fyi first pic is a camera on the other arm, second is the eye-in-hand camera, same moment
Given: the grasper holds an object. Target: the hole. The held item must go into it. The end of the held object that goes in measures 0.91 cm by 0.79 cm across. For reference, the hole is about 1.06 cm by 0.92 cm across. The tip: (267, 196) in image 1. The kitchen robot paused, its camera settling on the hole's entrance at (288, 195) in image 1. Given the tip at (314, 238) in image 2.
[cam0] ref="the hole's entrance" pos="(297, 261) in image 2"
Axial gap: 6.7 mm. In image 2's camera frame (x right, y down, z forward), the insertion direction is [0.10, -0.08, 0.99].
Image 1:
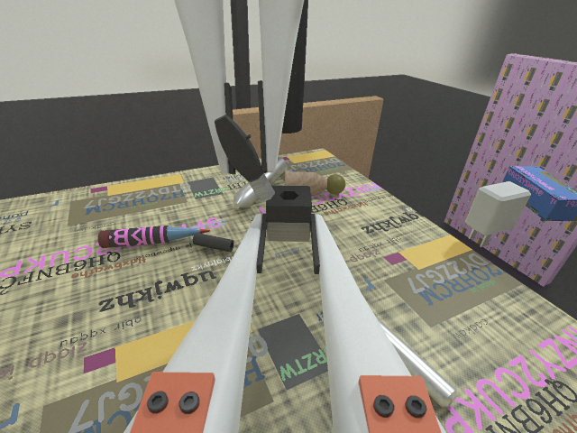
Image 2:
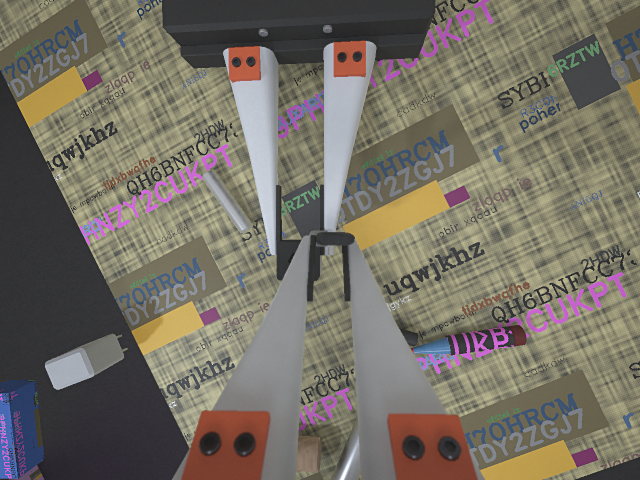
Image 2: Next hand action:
Swing the object's tail end 26° to the left and 3° toward the bottom of the picture, pivoting on its tip. Move the object 10.6 mm to the left and 13.1 mm toward the bottom of the picture. Then guide it straight in.
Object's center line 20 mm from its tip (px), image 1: (246, 162)
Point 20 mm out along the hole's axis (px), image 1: (289, 160)
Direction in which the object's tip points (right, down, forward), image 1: [0.43, 0.73, 0.54]
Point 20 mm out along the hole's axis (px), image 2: (291, 265)
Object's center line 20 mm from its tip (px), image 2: (329, 238)
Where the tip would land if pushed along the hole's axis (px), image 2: (316, 237)
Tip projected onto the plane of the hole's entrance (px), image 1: (267, 208)
